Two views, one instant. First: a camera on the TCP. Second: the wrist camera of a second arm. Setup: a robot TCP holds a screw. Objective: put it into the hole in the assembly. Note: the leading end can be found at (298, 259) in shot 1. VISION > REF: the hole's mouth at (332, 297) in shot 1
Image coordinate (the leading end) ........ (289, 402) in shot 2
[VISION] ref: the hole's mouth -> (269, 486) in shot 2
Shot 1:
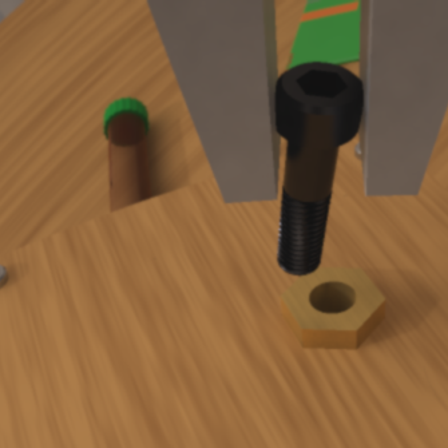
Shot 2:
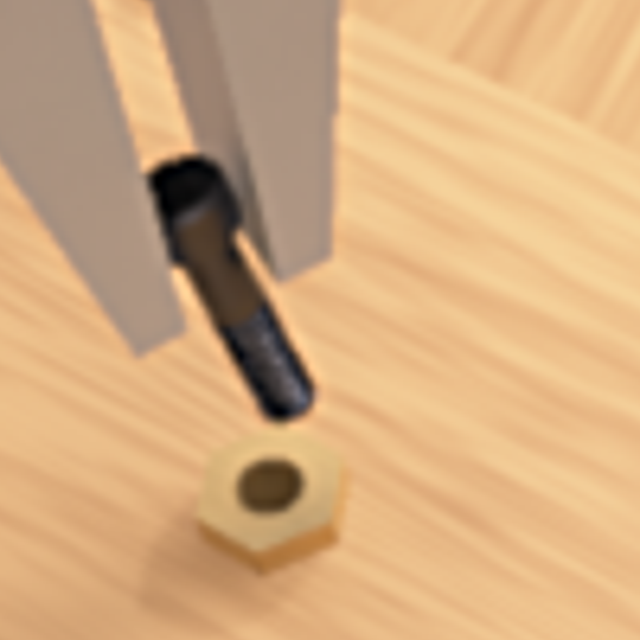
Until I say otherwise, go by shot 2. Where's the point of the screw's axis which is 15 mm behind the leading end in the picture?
(218, 271)
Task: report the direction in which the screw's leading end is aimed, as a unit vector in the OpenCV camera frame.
[0.32, 0.67, 0.67]
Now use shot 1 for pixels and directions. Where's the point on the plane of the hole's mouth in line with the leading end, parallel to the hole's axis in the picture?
(301, 304)
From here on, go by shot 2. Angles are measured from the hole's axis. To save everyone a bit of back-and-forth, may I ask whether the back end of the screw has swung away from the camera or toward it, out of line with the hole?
Away
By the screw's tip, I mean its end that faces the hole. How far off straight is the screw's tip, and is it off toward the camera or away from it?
8.0°, toward the camera
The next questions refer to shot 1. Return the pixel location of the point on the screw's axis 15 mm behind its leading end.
(311, 159)
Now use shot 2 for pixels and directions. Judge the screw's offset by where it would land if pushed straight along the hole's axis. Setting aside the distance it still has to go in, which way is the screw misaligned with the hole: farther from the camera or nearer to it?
Farther
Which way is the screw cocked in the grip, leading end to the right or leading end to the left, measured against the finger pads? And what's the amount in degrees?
right, 7.0°
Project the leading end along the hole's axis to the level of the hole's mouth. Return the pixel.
(304, 455)
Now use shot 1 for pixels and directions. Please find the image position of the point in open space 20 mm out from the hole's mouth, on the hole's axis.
(329, 152)
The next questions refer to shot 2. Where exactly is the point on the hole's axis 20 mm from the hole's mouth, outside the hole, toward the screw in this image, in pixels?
(222, 326)
